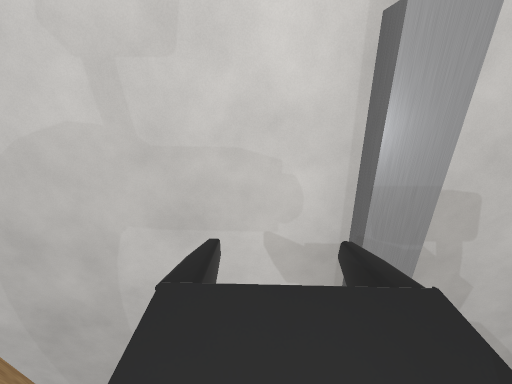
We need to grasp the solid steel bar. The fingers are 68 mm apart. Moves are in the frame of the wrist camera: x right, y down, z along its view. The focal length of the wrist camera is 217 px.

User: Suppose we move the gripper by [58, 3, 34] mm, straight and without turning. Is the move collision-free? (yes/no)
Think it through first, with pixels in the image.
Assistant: Path of the gripper's tip: [279, 248] to [353, 240]
Height above the table: 47 mm to 17 mm
After 55 mm, a finger hits the solid steel bar at [390, 248].
Answer: no

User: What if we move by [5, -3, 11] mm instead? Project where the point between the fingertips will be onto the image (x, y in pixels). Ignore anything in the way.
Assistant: [286, 239]

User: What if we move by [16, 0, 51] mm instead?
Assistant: [292, 232]
